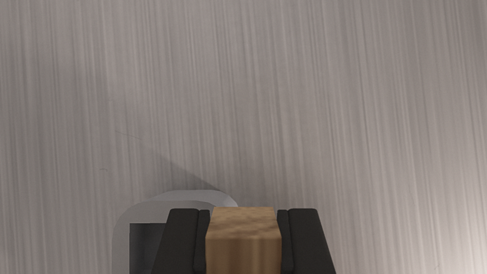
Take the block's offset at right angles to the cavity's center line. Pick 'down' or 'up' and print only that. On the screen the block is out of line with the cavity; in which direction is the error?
up
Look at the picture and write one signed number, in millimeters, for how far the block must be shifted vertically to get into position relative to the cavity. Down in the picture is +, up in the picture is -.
+6.2 mm
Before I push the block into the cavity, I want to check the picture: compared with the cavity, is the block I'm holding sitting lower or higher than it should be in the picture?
higher
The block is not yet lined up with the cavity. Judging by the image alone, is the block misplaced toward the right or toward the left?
Toward the right
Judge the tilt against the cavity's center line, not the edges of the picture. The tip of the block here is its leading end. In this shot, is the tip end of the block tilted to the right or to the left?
It's tilted to the left.
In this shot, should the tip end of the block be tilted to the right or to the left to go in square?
It should be tilted to the right.
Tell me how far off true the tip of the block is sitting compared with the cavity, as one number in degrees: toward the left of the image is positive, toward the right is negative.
2°
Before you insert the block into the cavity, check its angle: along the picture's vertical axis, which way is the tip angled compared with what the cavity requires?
Up
